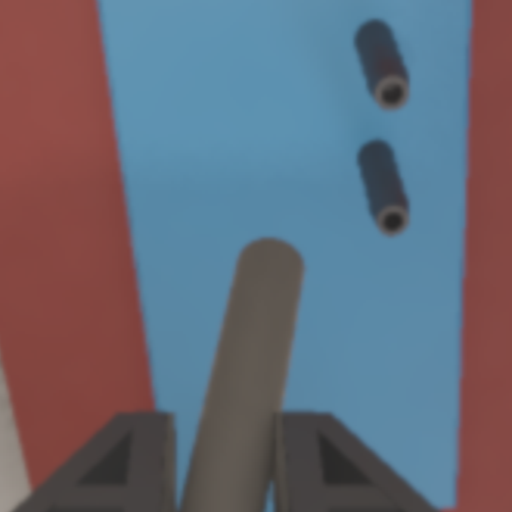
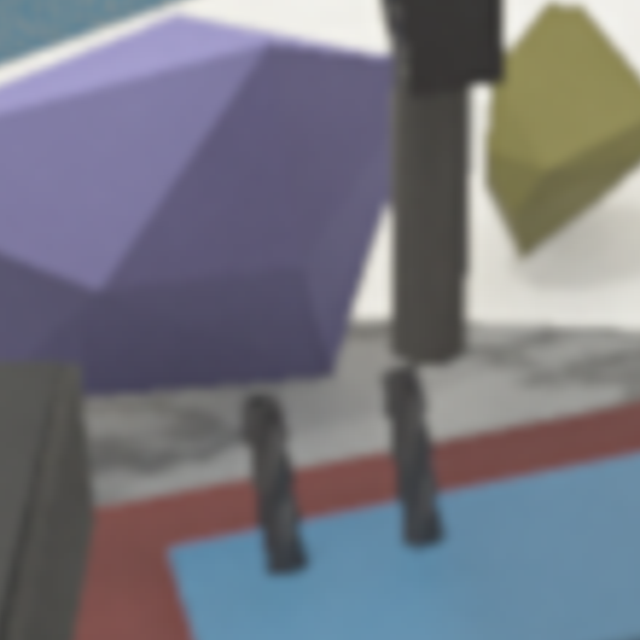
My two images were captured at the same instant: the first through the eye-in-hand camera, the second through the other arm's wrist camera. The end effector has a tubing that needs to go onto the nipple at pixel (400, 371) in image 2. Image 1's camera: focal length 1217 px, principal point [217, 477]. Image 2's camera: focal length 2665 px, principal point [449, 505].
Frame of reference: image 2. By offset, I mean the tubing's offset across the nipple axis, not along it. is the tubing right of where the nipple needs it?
yes

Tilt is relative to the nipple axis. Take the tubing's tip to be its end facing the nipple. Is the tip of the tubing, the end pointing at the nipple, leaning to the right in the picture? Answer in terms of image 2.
No

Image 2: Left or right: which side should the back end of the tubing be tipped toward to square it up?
Left

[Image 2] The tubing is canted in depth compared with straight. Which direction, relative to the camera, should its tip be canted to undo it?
Toward the camera

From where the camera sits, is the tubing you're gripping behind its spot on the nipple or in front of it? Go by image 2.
In front
